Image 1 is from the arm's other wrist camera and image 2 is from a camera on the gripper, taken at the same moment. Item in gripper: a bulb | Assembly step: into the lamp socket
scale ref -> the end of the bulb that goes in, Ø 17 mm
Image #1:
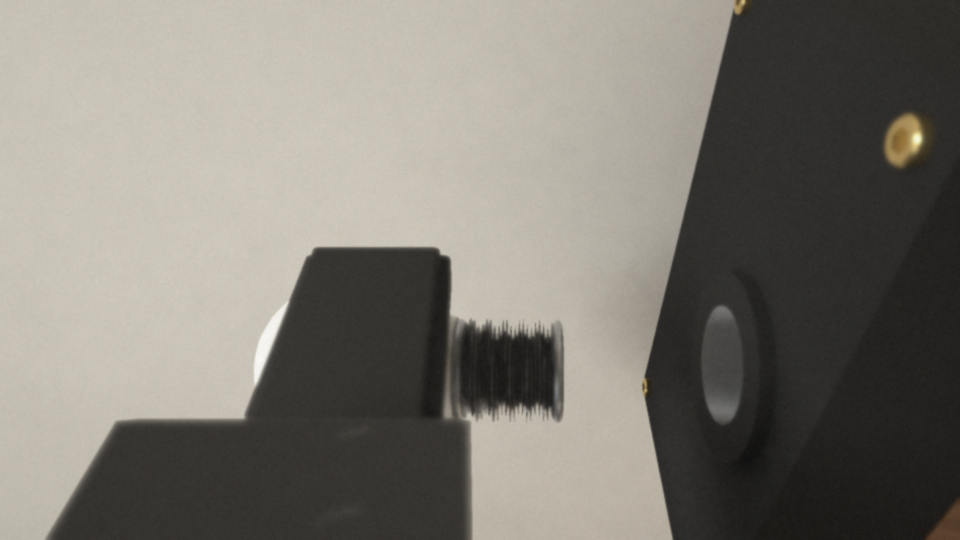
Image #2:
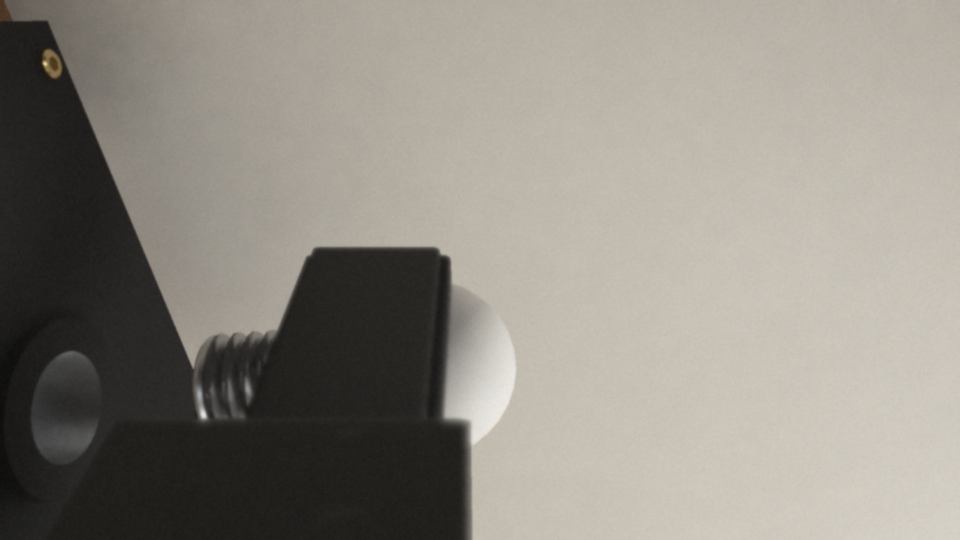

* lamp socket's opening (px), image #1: (720, 364)
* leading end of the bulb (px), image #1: (561, 371)
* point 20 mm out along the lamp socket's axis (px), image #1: (590, 358)
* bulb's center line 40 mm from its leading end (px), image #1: (319, 366)
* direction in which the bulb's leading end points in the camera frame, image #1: [1.00, 0.01, -0.08]
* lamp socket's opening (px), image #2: (69, 407)
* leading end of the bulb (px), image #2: (213, 384)
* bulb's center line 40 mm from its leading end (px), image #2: (456, 364)
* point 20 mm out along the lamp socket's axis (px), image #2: (193, 400)
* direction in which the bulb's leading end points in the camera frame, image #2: [-1.00, 0.08, -0.03]
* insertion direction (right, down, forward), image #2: [-1.00, 0.04, -0.05]
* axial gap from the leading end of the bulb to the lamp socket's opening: 24.3 mm
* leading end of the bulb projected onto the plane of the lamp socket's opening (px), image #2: (61, 392)
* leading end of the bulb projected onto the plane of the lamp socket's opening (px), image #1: (714, 378)
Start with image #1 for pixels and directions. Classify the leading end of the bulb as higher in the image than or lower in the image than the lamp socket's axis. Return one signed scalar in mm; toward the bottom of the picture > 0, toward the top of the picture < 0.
2.2
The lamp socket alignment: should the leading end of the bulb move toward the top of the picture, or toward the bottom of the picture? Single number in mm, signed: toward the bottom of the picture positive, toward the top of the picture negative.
-2.2
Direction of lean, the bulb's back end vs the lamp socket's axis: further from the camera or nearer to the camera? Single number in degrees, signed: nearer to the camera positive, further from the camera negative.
-2
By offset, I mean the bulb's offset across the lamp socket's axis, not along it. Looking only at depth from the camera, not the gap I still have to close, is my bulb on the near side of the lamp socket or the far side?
It's on the far side.
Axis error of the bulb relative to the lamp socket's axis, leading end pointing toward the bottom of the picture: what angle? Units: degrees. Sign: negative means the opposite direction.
-2
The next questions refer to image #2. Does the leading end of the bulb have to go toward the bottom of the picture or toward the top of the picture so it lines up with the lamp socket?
down
